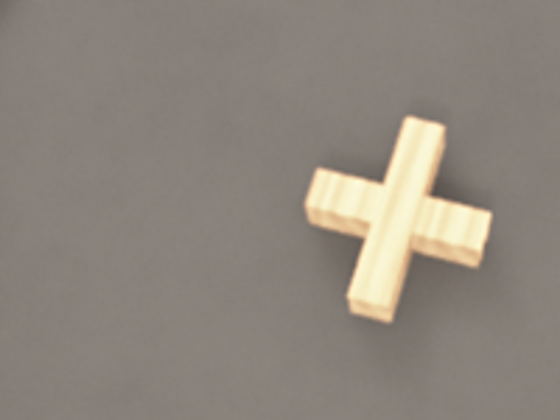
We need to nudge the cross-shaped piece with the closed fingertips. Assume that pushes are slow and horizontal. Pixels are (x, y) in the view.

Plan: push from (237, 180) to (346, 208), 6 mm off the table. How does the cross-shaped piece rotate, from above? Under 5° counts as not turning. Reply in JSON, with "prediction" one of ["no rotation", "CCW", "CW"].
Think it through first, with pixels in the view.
In the view, it goes mostly right.
The center of mass is at (398, 218).
The push's line passes through the center of mass.
Pushing right, through the center of mass, slides it with almost no turn.
Answer: {"prediction": "no rotation"}
